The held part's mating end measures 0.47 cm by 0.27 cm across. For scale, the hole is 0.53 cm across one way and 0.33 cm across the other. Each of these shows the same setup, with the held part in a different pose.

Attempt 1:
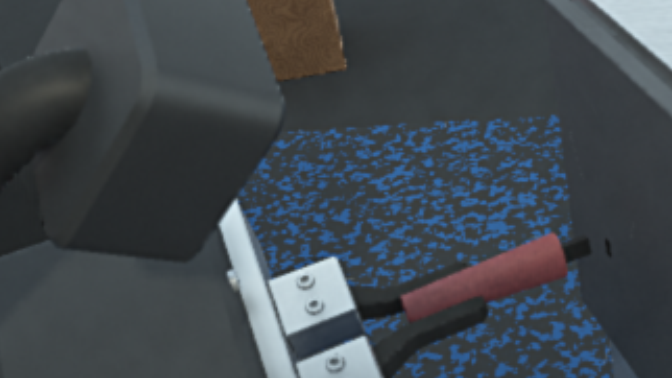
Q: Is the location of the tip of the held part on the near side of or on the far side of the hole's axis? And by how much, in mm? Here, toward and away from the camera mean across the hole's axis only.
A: Near side, 4.0 mm

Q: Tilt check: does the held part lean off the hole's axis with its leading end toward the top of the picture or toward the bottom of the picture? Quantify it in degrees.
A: Up, 2 degrees

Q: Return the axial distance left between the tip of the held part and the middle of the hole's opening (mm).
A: 5.9 mm

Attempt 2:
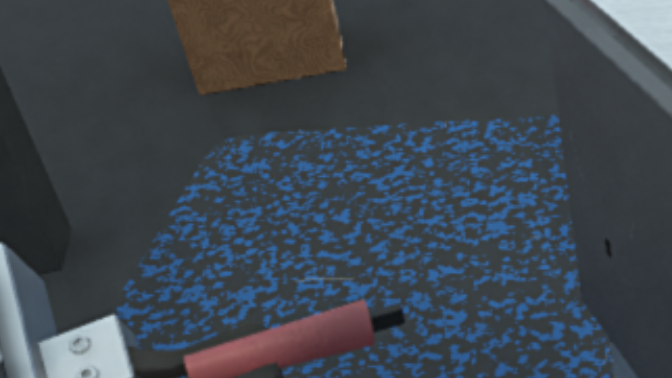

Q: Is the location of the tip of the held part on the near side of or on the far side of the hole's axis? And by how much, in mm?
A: Near side, 0.7 mm

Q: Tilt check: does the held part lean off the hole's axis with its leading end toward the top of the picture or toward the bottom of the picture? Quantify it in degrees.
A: Down, 3 degrees

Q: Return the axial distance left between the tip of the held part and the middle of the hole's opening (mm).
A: 54.7 mm

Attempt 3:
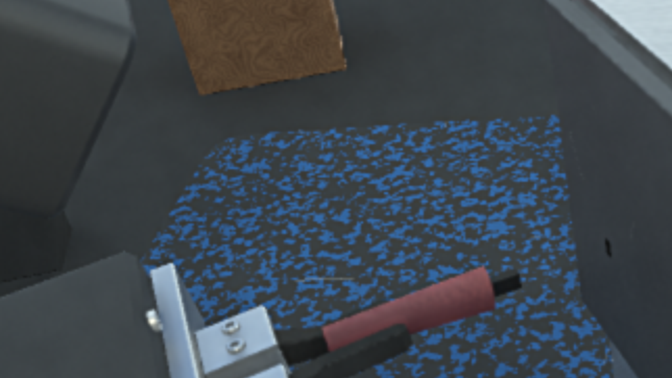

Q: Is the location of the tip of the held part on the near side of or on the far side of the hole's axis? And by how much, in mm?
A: 0.0 mm

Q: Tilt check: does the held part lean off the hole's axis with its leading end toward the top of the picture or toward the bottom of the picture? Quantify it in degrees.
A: 0 degrees

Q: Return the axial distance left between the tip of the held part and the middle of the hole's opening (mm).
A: 24.9 mm

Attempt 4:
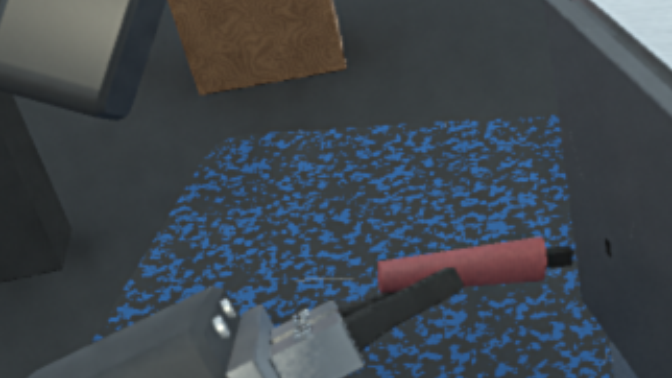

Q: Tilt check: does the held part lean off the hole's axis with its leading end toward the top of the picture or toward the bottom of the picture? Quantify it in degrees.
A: Down, 12 degrees

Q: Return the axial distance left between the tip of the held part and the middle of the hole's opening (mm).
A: 10.1 mm
